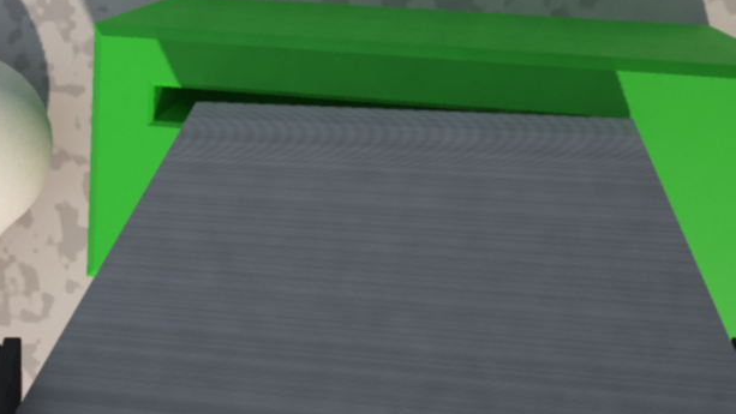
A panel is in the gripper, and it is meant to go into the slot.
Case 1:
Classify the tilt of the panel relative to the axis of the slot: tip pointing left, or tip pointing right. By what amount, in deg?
left, 1°
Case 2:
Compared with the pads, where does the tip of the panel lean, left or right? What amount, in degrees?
right, 14°
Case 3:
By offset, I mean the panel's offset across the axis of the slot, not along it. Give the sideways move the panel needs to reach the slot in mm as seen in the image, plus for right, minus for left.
-6 mm
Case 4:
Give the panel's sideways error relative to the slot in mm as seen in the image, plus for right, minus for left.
+6 mm
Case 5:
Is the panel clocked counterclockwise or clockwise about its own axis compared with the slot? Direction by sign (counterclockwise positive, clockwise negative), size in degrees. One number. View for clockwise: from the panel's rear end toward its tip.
2
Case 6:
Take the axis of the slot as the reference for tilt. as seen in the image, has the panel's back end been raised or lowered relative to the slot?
it's been lowered.
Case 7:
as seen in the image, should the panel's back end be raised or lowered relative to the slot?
it should be raised.
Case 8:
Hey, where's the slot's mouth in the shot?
x=358, y=120
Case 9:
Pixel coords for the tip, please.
x=404, y=123
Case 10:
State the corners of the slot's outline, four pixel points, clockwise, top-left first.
x=153, y=86, x=585, y=120, x=581, y=158, x=151, y=121
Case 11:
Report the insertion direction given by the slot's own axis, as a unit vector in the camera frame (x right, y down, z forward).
[0.26, -0.14, 0.95]
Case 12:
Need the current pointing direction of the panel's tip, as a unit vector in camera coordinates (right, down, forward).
[0.25, -0.30, 0.92]
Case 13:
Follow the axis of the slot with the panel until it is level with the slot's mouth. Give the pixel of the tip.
x=405, y=122
